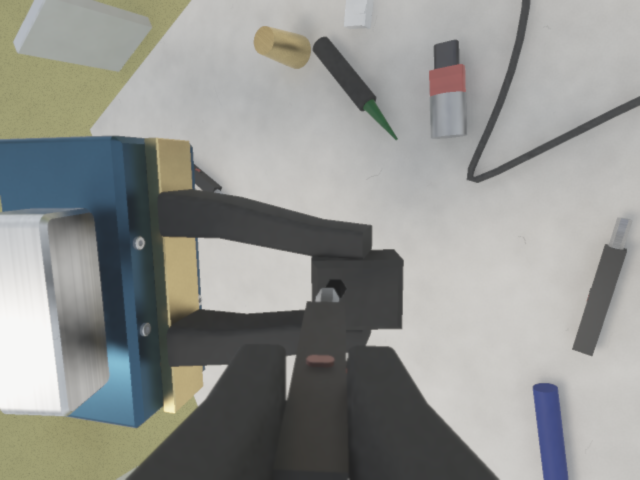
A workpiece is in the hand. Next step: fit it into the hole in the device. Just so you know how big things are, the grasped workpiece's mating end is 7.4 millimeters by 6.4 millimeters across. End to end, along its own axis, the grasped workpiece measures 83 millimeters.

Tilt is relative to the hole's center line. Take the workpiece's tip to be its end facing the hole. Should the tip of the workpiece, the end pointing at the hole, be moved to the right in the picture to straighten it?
No
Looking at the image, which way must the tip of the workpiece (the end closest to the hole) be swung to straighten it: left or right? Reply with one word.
left
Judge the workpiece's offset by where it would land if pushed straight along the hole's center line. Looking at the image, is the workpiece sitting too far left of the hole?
Yes
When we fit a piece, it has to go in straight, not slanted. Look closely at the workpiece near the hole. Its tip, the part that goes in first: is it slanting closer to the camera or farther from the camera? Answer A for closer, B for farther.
A
